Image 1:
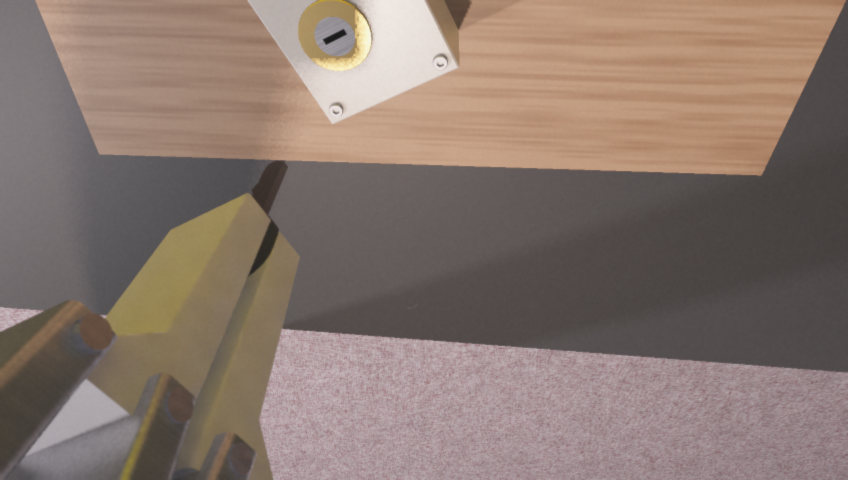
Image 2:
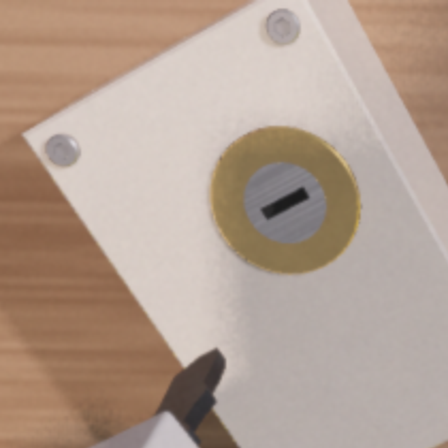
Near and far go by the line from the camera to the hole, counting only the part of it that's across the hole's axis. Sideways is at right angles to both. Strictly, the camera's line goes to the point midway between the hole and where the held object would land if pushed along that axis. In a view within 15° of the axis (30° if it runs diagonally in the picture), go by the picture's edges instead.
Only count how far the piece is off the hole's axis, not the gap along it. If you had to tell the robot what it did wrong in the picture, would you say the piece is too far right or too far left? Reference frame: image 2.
I'd say it's too far right.
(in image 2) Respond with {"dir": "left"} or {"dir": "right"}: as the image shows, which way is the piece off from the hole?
{"dir": "right"}
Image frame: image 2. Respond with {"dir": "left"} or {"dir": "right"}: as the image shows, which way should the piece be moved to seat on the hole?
{"dir": "left"}
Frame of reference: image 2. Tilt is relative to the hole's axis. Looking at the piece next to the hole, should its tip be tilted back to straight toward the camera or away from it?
Its tip should be tilted back away from the camera.
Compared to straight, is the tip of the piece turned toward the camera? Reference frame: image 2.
Yes
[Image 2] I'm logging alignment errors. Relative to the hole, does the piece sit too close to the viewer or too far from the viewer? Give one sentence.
It sits too close to the viewer.
